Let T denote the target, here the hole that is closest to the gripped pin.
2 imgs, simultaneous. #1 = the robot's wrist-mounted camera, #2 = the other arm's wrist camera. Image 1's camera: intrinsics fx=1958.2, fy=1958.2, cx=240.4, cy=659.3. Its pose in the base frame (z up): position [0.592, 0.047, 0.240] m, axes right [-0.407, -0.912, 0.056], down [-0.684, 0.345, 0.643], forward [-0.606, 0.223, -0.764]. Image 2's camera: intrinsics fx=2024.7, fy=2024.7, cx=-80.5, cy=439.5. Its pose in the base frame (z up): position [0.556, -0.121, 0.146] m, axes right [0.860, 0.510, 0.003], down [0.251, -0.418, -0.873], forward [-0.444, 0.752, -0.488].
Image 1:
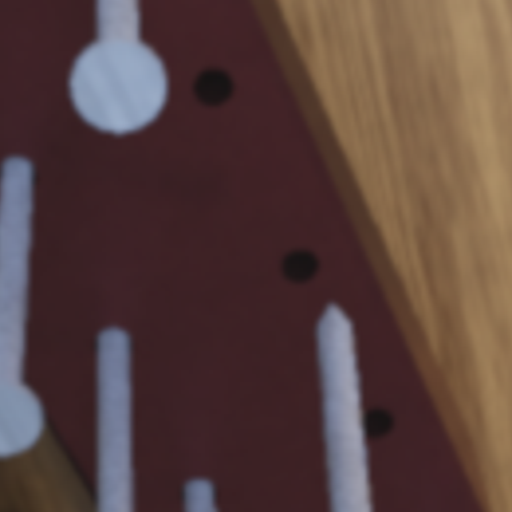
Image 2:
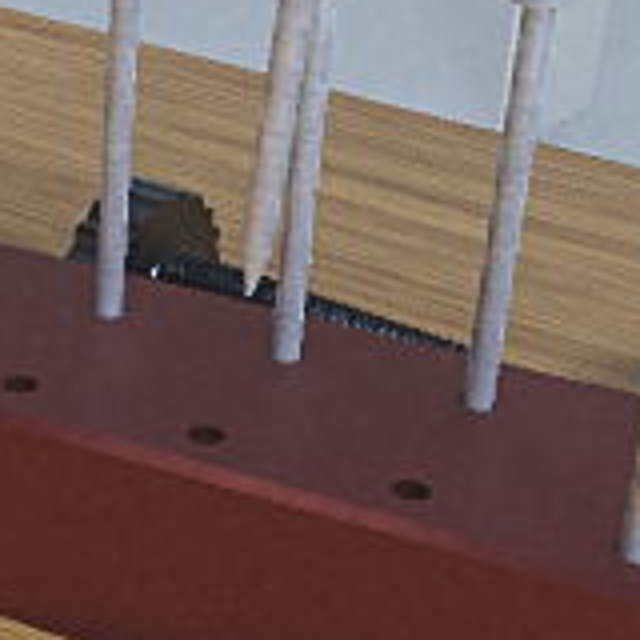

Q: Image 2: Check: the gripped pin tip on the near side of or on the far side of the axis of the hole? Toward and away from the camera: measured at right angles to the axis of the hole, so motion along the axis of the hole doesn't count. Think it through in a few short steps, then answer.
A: Image 2: tip at [248, 294], hole at [205, 435]
Image 1: tip at [332, 306], hole at [299, 266]
Let g be the gap along the axis, d the offset away from image 2's camera, and s the offset to the right in image 2
s ≈ 3.5 mm
In image 2 it looks 15.8 mm out along the axis: 0.88 g + 0.48 d = 15.8
In image 1 it looks 2.8 mm across the axis (right is positive): -0.81 d - 0.58 s = 2.8
Solving: g = 21.2 mm, d = -6.0 mm
Final answer: Near side
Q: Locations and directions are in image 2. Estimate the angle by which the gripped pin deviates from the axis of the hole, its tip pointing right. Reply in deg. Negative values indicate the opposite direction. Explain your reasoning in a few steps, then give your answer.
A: Tip at [248, 294]
30 mm back along its center line: [291, 31]
If it were straight, that would be at [272, 31]
The difference has a component of 18.4 px right
At about 9.81 px/mm, that's 18.4 / 9.81 = 1.9 mm
Its back end leans asin(1.9 / 30) = 4° that way, so its tip points left
Final answer: -4
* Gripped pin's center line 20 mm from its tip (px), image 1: [340, 398]
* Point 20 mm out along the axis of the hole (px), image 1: [313, 353]
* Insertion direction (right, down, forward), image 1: [-0.06, -0.64, 0.76]
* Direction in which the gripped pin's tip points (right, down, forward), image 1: [-0.01, -0.61, 0.79]
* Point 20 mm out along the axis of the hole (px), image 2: [218, 281]
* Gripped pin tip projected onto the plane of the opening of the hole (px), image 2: [233, 462]
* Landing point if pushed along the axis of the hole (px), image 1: [315, 215]
